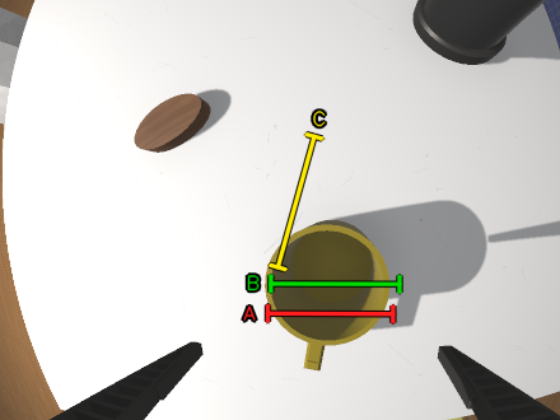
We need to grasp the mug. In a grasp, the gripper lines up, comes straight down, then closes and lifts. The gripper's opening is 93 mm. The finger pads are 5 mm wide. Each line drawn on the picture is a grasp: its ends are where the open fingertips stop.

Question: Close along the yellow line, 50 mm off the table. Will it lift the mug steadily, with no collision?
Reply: No
